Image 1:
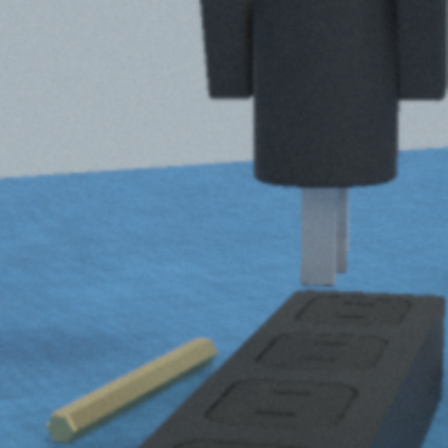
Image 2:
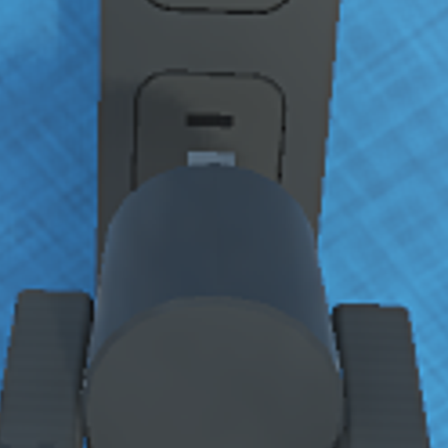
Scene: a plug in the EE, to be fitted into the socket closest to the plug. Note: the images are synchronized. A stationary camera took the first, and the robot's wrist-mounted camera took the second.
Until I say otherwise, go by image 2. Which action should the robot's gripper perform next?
It's lined up and straight, so guide it straight in.
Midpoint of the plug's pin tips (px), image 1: (324,279)
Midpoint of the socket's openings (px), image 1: (323,351)
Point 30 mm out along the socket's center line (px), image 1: (325,194)
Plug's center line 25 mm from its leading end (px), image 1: (326,145)
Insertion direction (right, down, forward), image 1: [0.01, 0.97, 0.26]
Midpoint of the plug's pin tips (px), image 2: (208,198)
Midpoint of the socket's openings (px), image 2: (207,160)
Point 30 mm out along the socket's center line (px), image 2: (209,253)
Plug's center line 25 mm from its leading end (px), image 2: (209,286)
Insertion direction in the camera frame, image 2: [0.04, -0.39, 0.92]
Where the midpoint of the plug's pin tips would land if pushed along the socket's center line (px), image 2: (207,159)
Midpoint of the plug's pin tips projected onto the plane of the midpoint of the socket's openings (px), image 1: (323,350)
